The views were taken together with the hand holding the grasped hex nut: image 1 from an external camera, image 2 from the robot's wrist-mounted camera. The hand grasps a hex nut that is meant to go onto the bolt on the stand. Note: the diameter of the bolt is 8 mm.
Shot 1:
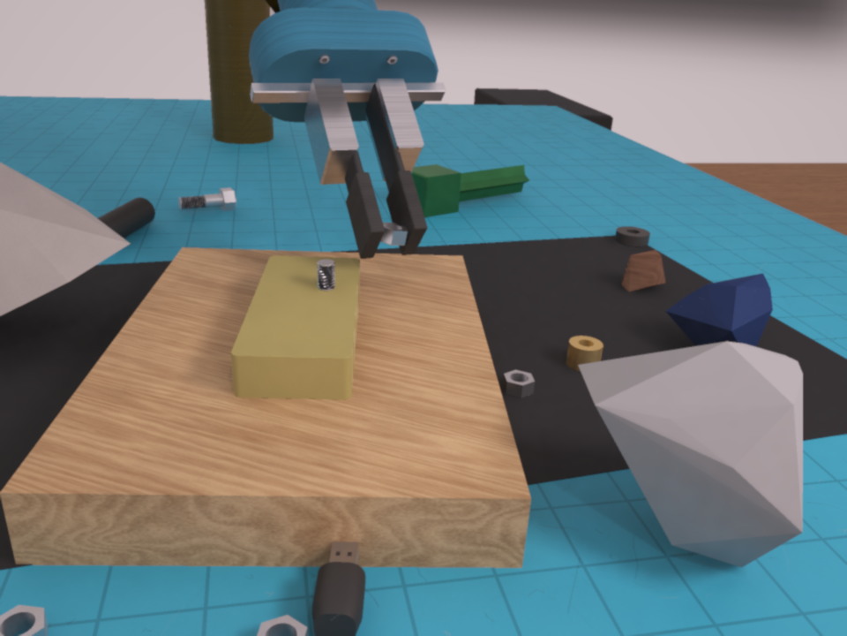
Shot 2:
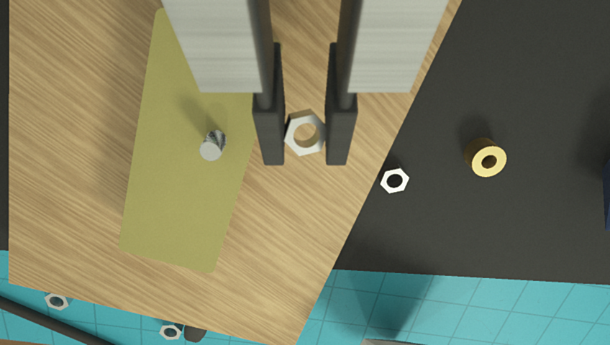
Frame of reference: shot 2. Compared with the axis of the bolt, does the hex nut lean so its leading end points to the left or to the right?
Left
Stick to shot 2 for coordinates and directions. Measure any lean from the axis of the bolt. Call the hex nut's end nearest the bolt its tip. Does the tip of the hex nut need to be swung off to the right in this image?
Yes.
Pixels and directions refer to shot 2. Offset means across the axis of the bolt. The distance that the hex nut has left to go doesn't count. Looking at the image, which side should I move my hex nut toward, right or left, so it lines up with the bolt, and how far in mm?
Left, 28 mm
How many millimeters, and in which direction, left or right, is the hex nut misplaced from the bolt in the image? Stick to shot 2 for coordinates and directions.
28 mm, right
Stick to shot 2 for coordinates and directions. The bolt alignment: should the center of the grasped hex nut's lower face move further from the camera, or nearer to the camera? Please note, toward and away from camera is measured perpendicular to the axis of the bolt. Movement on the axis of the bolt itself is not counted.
Further
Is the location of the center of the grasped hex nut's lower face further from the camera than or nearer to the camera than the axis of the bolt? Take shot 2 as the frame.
Nearer
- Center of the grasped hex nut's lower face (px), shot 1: (390, 240)
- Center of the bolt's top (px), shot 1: (325, 262)
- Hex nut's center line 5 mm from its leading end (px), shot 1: (392, 230)
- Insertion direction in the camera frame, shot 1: [-0.05, 0.91, 0.41]
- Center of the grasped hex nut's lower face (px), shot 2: (303, 128)
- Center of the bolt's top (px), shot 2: (209, 151)
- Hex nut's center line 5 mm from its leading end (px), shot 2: (305, 133)
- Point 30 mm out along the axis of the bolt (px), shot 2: (186, 193)
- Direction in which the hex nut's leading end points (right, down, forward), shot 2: [-0.16, -0.44, 0.88]
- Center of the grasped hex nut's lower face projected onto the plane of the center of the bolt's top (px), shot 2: (303, 124)
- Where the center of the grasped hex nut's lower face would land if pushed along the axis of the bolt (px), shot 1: (390, 248)
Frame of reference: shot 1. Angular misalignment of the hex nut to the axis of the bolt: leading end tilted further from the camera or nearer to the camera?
Nearer
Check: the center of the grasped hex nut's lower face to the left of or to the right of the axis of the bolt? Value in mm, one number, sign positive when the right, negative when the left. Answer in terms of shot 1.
29
